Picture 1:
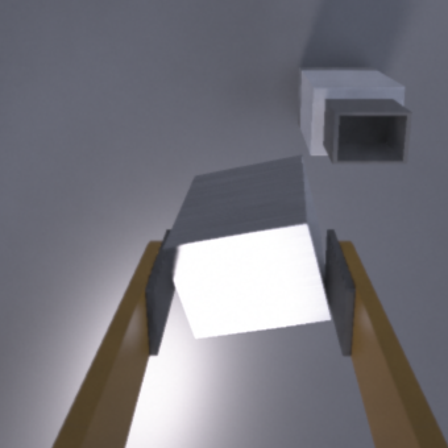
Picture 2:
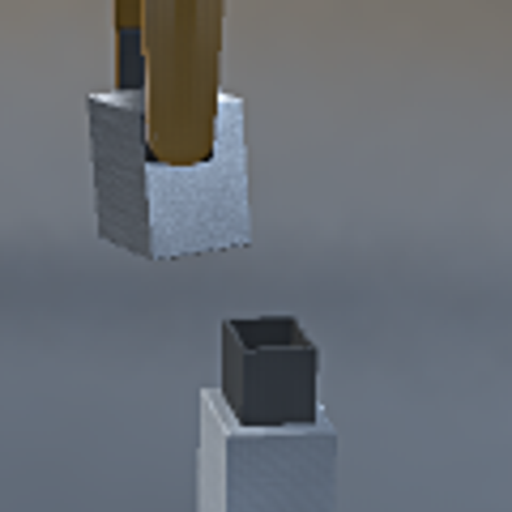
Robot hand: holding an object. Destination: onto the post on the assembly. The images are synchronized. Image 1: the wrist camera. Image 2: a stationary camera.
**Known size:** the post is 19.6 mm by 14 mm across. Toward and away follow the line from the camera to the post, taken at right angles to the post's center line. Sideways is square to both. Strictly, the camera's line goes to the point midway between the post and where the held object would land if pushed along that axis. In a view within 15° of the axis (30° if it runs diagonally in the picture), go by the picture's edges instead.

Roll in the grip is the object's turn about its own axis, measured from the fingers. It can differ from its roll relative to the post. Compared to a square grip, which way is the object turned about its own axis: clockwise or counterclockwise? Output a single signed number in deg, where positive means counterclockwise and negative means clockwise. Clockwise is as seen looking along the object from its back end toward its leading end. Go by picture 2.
15

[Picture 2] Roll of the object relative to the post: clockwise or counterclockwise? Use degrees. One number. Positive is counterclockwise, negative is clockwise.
14

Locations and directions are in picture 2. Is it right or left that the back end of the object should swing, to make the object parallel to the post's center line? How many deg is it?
Right, 5°

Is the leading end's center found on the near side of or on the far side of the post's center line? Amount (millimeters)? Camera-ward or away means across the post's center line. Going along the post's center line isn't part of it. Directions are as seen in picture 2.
Far side, 26.2 mm

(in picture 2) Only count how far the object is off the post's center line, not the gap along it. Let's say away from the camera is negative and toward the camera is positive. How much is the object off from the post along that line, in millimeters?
-26.2 mm
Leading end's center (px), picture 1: (258, 202)
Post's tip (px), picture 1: (371, 138)
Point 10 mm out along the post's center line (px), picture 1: (383, 152)
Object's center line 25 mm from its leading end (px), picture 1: (249, 272)
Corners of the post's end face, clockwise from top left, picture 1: (334, 112), (412, 112), (407, 164), (332, 164)
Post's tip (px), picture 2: (269, 333)
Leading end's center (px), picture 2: (174, 241)
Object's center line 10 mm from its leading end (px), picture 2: (170, 190)
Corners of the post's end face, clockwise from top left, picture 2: (223, 318), (294, 315), (317, 348), (243, 351)
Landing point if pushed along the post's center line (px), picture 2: (173, 288)
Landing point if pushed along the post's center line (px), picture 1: (257, 185)
